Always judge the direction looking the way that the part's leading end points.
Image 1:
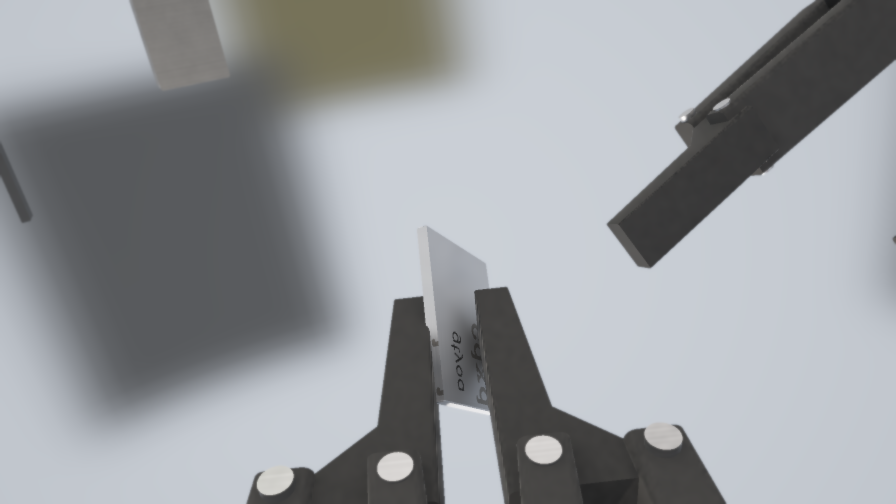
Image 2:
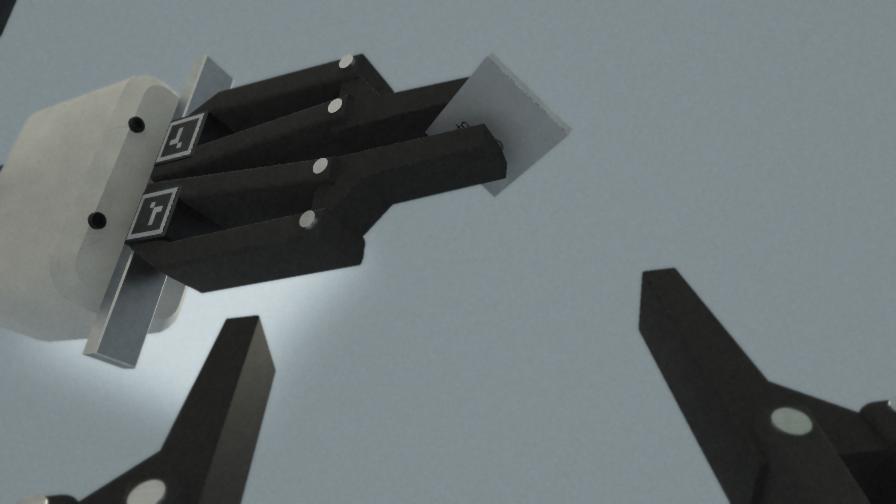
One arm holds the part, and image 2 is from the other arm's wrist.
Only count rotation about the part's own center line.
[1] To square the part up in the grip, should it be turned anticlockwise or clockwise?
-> clockwise
